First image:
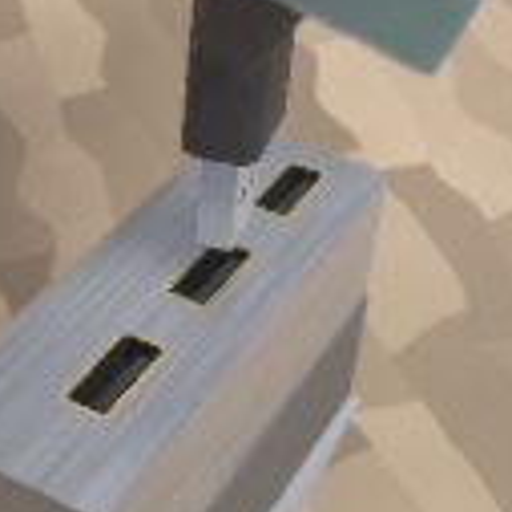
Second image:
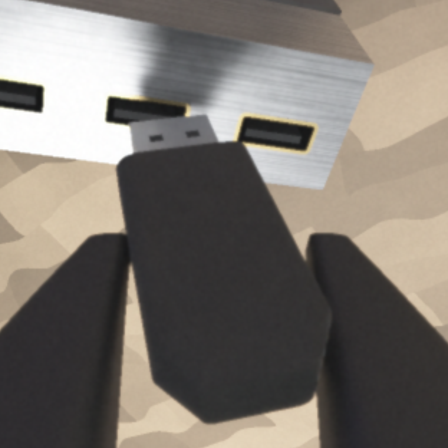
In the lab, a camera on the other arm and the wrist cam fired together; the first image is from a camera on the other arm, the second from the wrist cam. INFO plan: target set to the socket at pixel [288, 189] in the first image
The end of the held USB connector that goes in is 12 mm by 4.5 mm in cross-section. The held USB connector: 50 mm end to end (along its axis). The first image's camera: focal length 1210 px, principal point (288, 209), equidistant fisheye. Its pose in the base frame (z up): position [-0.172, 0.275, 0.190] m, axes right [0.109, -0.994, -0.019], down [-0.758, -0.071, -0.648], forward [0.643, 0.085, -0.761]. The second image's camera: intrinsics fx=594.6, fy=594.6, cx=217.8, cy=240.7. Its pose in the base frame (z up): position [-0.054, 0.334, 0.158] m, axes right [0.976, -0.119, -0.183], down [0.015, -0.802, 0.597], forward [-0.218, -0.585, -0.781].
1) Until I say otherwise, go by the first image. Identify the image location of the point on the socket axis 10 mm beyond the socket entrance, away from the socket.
(297, 124)

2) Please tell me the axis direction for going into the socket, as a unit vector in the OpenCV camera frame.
[-0.11, 0.82, 0.56]

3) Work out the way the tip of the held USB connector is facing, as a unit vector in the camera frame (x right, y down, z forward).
[-0.11, 0.88, 0.45]

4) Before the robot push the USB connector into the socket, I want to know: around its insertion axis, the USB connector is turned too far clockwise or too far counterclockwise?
Too far counterclockwise

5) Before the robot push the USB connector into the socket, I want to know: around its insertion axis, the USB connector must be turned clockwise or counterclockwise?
Clockwise

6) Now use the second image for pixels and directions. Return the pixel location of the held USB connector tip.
(168, 130)

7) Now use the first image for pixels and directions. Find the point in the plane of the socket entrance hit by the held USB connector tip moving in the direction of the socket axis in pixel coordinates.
(222, 256)

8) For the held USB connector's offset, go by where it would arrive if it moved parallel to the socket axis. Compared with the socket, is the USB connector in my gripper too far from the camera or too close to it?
It's too close to the camera.

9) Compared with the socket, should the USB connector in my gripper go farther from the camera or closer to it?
It should go farther from the camera.

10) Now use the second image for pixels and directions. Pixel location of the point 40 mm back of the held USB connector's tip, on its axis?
(232, 320)

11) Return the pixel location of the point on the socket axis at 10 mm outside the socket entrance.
(287, 168)

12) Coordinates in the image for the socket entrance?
(275, 134)

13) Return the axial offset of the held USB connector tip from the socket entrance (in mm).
4.5 mm

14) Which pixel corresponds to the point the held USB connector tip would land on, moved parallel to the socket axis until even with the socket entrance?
(167, 116)

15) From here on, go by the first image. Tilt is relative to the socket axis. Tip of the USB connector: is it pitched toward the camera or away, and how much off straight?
Toward, 7°

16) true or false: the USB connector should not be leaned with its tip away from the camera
false

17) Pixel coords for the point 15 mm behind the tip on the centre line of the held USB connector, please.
(237, 109)

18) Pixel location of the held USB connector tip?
(225, 225)

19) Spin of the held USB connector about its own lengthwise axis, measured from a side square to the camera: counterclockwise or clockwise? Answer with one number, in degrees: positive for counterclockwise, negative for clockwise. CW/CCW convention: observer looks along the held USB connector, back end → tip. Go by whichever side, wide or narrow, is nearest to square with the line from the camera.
-12

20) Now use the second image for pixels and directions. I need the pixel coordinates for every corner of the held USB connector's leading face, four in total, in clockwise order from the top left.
(128, 122), (207, 113), (207, 139), (131, 148)

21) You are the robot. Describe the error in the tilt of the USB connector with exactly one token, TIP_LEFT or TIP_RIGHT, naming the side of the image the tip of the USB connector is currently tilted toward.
TIP_LEFT

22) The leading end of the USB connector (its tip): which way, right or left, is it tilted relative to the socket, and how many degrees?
Left, 7°

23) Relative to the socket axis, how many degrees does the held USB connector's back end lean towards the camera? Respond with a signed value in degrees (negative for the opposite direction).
0
